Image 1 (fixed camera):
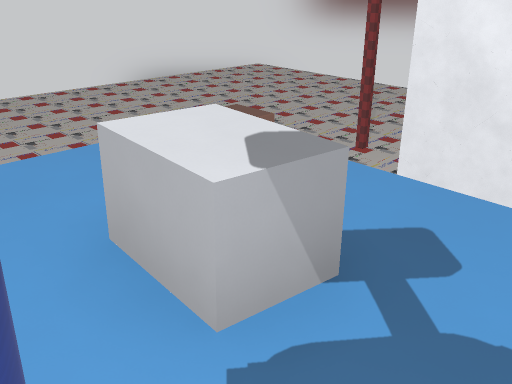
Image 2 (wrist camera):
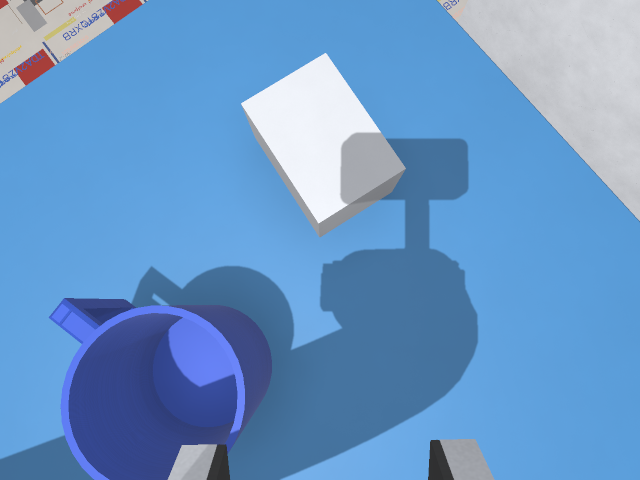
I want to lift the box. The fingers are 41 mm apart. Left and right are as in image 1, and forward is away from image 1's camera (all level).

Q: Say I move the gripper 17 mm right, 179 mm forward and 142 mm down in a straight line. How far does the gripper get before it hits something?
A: All the way
